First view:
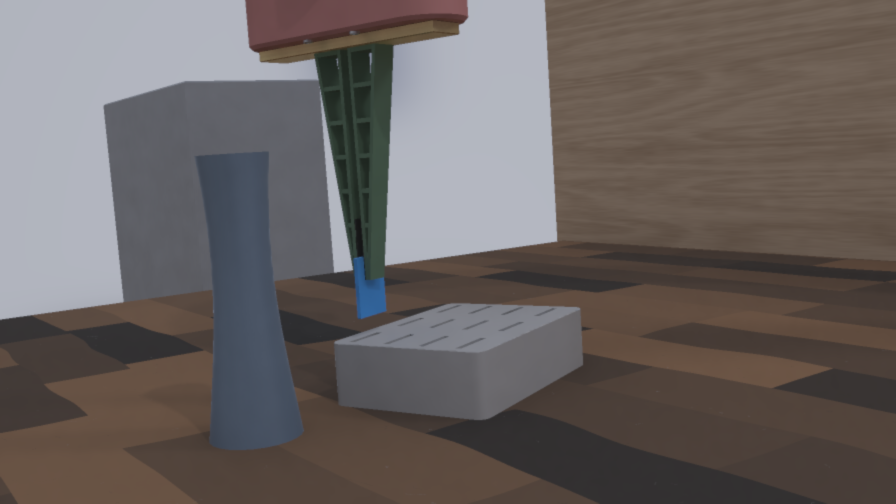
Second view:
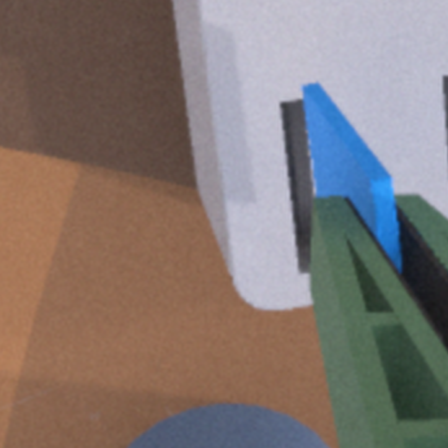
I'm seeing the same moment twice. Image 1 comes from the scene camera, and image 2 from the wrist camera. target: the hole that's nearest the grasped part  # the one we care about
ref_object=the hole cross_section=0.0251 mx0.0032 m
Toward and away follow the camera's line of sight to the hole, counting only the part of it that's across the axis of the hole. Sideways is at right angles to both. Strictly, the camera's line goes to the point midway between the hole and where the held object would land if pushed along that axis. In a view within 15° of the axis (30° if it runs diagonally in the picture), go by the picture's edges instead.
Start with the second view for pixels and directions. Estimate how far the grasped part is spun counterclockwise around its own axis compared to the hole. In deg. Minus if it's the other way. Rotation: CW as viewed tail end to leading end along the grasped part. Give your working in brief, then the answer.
Across its leading end, its midline runs from [313, 175] to [329, 172]
Matched to the hole, that would run from [313, 174] to [329, 172]
So it's rolled about 1° counterclockwise
Answer: 1

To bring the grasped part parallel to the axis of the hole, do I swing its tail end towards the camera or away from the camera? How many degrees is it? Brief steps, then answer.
If it were straight, the grasped part would be seen about 25° from end-on
It's seen about 25° from end-on
Its tail end leans 25 - 25 = 0°
Answer: 0 degrees

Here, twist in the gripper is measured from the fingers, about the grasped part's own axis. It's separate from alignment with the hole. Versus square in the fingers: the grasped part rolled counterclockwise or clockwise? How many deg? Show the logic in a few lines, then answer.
Across its leading end, its midline runs from [313, 175] to [329, 172]
Square in the fingers, that would run from [313, 173] to [329, 173]
So it's rolled about 10° counterclockwise
Answer: Counterclockwise, 10 degrees

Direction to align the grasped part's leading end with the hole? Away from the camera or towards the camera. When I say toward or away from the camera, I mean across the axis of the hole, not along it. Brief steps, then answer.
The second view: leading end at [321, 173], hole at [301, 188]
The first view: leading end at [372, 315], hole at [365, 337]
Let g be the gap along the axis, d the offset away from the second view's camera, and s the offset to the right in the second view
s ≈ 3.2 mm
In the second view it looks -0.4 mm out along the axis: 0.43 g + 0.9 d - 0.02 s = -0.4
In the first view it looks 11.5 mm out along the axis: 0.98 g - 0.18 d - 0.04 s = 11.5
Solving: g = 10.8 mm, d = -5.6 mm
Answer: Away
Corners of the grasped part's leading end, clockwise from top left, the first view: [357, 318], [383, 311], [386, 311], [361, 319]
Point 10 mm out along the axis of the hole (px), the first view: [364, 318]
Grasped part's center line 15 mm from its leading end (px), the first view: [370, 287]
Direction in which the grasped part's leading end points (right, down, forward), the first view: [0.06, 0.99, 0.10]
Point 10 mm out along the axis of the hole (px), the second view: [318, 218]
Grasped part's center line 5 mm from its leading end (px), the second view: [331, 188]
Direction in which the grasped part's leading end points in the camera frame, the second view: [-0.01, -0.28, 0.96]
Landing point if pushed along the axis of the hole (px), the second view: [302, 143]
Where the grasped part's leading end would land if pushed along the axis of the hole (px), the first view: [373, 334]
